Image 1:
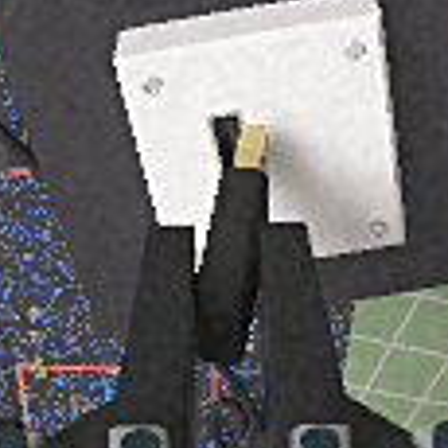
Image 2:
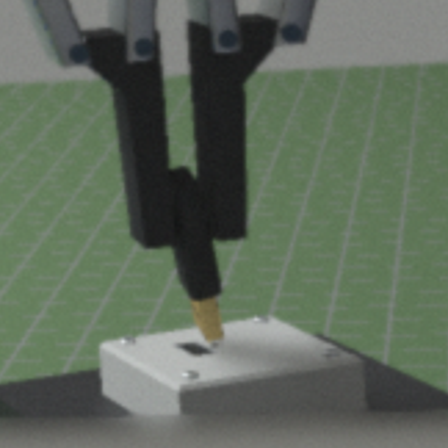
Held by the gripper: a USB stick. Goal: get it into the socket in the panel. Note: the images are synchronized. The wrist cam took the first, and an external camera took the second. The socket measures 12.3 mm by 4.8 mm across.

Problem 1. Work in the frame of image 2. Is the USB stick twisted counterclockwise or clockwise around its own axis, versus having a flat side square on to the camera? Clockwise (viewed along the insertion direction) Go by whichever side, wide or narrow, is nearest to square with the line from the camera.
counterclockwise
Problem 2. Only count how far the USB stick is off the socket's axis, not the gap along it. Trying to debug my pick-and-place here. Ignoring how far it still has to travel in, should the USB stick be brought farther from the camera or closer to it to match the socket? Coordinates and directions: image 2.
Closer
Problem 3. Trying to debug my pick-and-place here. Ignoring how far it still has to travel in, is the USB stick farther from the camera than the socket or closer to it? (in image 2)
Farther
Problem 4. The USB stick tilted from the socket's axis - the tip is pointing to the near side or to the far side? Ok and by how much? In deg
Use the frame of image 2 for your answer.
far side, 14 degrees
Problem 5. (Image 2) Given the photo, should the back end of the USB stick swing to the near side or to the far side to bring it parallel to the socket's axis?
far side
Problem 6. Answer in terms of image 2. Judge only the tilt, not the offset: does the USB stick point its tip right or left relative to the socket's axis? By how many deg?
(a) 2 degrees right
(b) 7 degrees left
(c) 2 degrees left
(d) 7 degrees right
d
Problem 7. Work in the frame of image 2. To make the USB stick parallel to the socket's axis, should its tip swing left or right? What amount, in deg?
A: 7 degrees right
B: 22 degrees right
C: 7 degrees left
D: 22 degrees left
C
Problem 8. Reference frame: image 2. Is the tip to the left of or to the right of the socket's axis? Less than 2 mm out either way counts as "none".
right
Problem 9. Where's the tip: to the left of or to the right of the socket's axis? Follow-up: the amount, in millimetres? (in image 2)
right, 4 mm
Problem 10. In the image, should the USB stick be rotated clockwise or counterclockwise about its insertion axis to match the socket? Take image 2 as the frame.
counterclockwise
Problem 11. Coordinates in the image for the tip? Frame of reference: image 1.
(255, 149)
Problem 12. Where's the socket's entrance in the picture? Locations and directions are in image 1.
(230, 145)
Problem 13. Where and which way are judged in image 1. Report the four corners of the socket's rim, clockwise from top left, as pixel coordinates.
(210, 118), (237, 113), (249, 171), (223, 175)
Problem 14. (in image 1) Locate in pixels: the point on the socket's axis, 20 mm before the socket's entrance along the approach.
(232, 208)
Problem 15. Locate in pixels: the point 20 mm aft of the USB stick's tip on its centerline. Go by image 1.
(238, 233)
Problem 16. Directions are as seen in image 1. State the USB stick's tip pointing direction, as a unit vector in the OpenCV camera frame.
[0.13, -0.70, 0.70]
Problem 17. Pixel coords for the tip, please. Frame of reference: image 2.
(209, 330)
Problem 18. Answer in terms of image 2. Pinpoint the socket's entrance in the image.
(194, 349)
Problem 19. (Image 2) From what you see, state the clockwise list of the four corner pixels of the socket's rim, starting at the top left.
(175, 345), (193, 342), (214, 353), (195, 355)
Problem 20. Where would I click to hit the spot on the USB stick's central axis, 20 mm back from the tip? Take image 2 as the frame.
(194, 257)
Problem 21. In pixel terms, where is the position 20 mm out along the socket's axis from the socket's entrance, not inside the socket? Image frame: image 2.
(189, 267)
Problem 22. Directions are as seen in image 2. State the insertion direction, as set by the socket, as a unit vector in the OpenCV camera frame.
[0.08, 0.99, 0.13]
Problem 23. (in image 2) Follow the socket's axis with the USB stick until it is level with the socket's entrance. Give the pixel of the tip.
(210, 345)
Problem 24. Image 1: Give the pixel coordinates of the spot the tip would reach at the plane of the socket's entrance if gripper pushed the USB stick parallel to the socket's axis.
(254, 138)
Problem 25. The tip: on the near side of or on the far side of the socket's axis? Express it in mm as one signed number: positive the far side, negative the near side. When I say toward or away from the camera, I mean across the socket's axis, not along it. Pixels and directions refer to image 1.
-1
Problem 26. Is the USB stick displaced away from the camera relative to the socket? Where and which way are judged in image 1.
No
